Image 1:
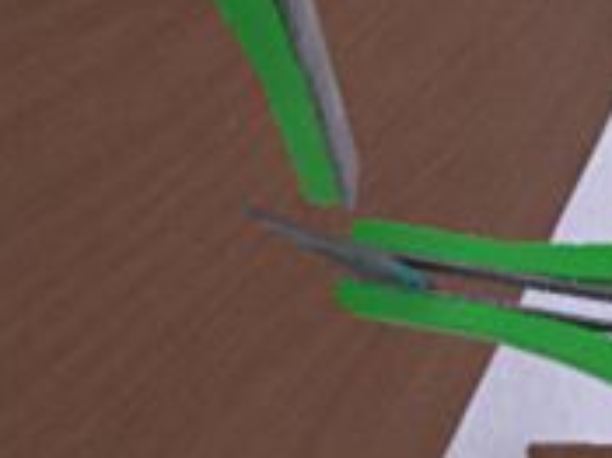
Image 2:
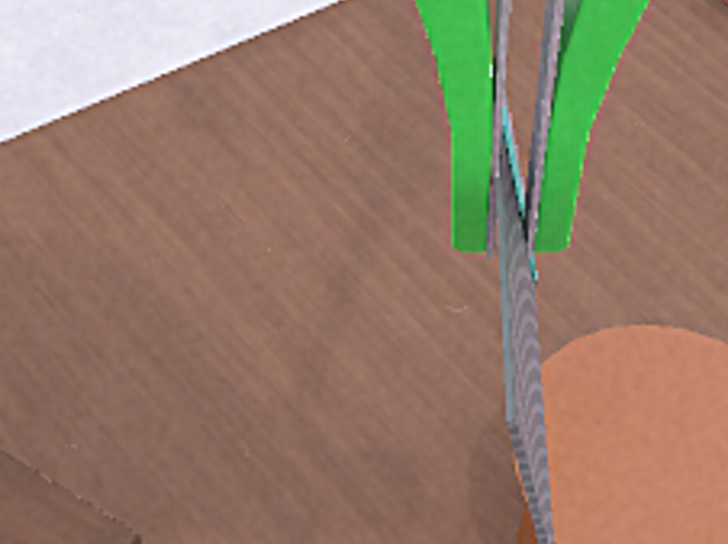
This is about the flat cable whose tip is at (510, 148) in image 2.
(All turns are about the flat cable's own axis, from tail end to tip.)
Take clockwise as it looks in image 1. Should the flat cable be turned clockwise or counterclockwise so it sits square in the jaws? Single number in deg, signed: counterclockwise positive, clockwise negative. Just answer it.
12
